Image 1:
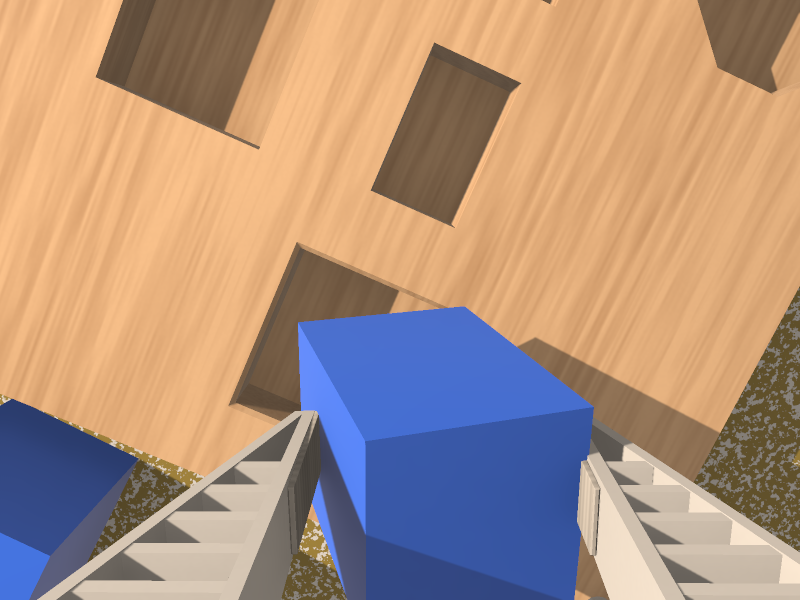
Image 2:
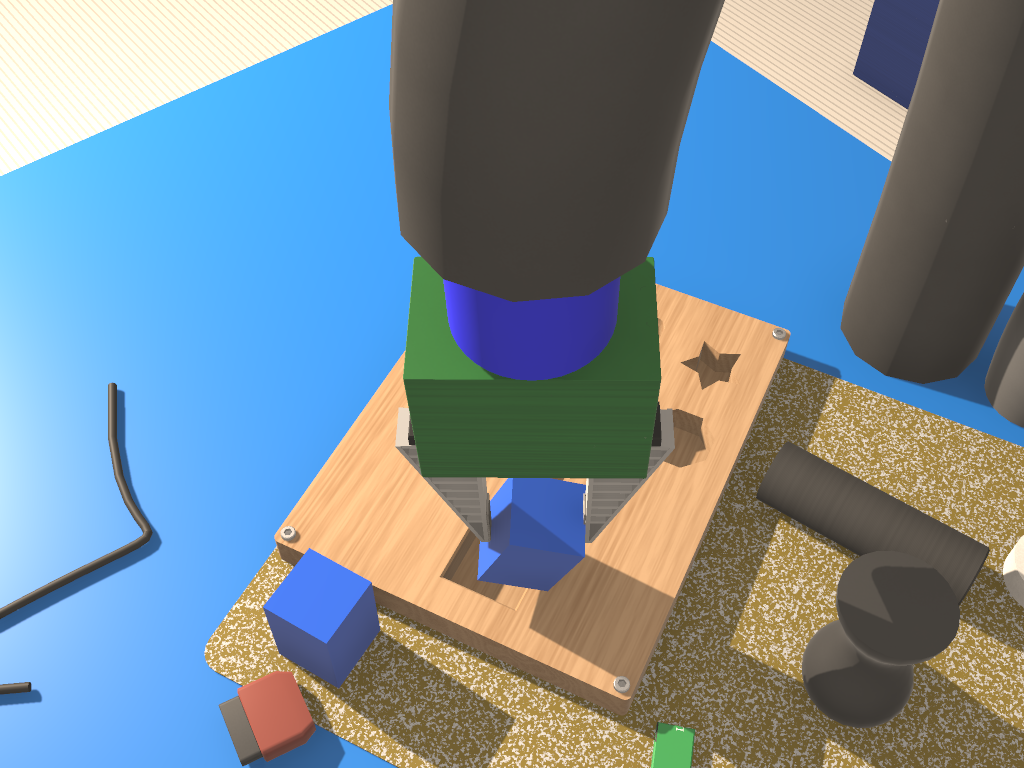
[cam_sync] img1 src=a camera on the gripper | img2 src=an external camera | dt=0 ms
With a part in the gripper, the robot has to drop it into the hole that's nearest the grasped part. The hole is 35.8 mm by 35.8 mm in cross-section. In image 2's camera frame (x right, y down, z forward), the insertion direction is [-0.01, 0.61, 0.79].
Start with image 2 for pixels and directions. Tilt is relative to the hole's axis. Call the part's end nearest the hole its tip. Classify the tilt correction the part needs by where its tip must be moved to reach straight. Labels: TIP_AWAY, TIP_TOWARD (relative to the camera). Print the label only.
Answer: TIP_TOWARD

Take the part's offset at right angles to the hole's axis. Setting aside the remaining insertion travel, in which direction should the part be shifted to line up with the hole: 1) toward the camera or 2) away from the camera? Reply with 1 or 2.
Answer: 2

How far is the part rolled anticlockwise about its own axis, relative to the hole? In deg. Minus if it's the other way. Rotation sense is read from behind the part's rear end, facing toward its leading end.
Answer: 25

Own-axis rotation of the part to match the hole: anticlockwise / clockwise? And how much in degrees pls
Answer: clockwise, 25°

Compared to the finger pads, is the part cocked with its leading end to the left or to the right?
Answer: left

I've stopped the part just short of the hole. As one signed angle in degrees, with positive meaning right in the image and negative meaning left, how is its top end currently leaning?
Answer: 17°

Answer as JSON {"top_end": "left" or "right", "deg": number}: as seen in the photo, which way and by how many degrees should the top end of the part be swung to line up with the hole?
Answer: {"top_end": "left", "deg": 17}
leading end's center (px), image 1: [383, 393]
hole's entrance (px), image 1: [346, 361]
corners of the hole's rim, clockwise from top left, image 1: [299, 248], [460, 318], [390, 468], [234, 403]
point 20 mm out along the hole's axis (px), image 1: [338, 389]
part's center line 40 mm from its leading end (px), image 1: [466, 509]
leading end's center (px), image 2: [514, 551]
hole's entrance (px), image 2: [496, 559]
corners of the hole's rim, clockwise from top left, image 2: [479, 514], [549, 544], [515, 608], [442, 576]
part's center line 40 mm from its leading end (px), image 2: [544, 518]
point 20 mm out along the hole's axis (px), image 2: [496, 537]
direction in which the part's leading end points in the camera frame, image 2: [-0.31, 0.46, 0.83]
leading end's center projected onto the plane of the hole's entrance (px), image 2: [514, 566]
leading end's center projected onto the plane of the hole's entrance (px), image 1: [385, 374]

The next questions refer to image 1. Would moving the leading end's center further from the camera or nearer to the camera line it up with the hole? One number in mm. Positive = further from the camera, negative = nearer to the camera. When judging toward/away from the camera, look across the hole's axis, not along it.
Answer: -1.4

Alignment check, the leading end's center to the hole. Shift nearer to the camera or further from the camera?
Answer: nearer
